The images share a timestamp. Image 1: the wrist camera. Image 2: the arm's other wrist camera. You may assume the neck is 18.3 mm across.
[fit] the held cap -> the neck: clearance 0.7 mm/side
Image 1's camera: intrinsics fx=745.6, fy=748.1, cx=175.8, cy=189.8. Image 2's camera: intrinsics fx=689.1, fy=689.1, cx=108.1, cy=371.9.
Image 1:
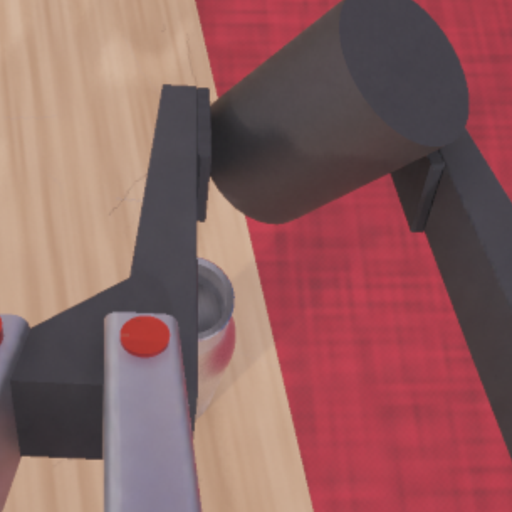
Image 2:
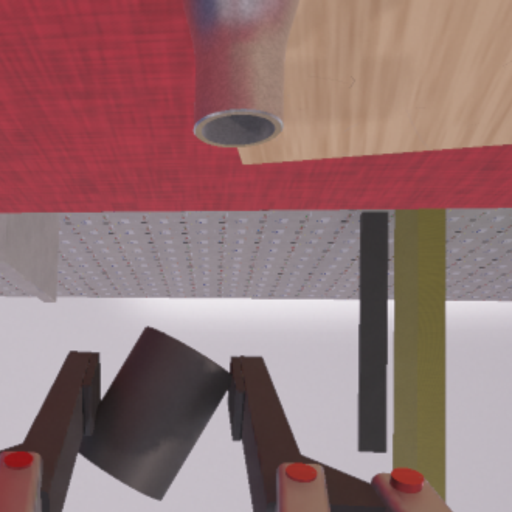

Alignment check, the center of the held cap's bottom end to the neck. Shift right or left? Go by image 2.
right
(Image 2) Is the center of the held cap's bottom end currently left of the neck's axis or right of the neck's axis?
left
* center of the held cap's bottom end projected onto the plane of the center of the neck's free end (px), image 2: (195, 150)
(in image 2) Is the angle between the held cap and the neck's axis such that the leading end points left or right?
right
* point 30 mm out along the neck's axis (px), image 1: (199, 248)
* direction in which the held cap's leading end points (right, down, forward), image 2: [0.52, -0.86, 0.00]
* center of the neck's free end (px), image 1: (190, 297)
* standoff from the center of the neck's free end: 45.2 mm
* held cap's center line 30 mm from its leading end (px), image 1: (403, 65)
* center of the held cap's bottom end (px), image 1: (259, 156)
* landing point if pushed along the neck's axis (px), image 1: (231, 252)
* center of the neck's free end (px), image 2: (237, 130)
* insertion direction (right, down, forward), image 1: [-0.03, 0.41, 0.91]
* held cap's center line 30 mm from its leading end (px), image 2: (119, 470)
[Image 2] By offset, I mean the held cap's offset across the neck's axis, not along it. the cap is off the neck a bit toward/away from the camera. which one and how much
away, 9.8 mm
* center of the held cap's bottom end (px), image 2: (190, 352)
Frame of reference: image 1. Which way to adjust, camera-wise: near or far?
Near.
